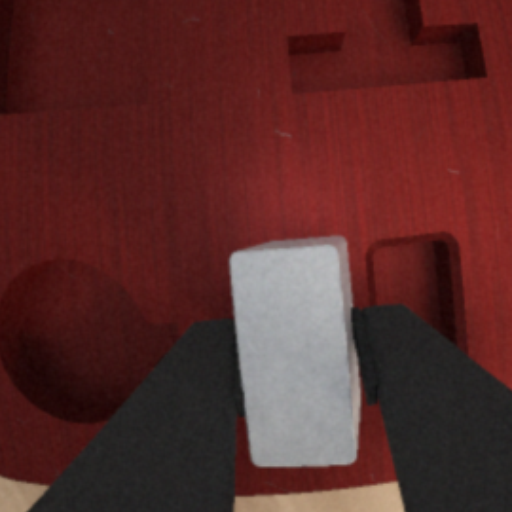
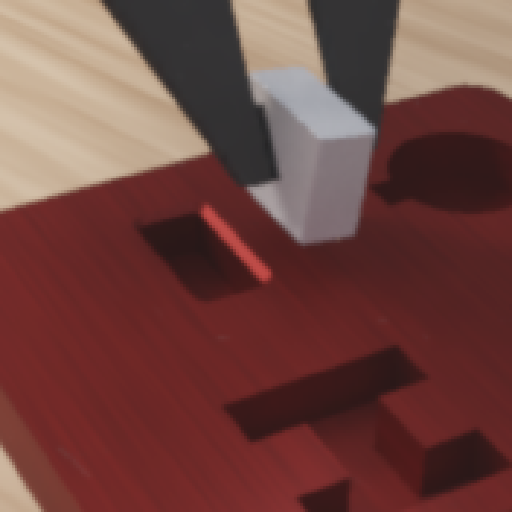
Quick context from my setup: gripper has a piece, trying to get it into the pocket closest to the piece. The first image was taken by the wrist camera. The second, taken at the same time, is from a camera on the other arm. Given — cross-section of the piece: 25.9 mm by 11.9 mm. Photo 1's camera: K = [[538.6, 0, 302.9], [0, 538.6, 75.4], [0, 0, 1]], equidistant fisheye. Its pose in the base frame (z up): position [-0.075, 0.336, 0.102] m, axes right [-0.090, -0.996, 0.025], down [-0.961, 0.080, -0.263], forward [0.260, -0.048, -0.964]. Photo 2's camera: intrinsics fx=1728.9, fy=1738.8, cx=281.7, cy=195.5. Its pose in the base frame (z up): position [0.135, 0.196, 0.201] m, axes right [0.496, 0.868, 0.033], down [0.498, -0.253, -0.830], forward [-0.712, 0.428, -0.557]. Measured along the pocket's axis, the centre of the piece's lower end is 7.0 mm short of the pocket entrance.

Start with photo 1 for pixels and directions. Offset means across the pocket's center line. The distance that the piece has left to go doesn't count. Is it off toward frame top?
Yes
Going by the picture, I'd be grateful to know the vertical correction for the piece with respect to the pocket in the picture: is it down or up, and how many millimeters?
Down, 2 mm
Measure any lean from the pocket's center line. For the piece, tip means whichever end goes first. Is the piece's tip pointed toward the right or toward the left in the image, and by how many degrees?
Toward the right, 8°
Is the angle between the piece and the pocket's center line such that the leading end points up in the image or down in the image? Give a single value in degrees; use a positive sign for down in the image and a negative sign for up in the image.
-1
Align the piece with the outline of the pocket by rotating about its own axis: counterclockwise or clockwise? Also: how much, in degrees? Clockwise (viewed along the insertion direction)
0°
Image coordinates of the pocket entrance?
(419, 324)
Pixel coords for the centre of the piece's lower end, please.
(313, 324)
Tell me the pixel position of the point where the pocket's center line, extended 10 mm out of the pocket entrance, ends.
(435, 336)
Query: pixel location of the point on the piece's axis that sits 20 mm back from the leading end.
(294, 360)
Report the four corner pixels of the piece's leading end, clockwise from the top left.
(265, 241), (345, 234), (361, 402), (281, 406)
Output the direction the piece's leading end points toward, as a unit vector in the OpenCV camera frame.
[0.12, 0.25, 0.96]
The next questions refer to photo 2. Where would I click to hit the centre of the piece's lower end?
(293, 204)
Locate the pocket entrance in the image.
(200, 249)
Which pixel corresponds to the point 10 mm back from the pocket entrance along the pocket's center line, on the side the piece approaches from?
(200, 204)
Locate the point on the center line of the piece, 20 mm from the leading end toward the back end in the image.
(310, 108)
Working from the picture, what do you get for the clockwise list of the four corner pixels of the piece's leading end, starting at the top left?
(231, 173), (285, 166), (356, 235), (301, 245)
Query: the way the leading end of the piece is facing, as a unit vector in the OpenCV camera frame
[-0.16, 0.86, 0.49]
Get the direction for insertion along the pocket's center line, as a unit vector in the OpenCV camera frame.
[-0.03, 0.83, 0.56]
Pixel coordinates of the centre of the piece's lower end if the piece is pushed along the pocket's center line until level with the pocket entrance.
(291, 235)
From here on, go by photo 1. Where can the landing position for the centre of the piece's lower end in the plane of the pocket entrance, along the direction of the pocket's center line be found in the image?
(311, 316)
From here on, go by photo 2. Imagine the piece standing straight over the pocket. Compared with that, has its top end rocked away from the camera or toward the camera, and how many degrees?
Away from the camera, 4 degrees.
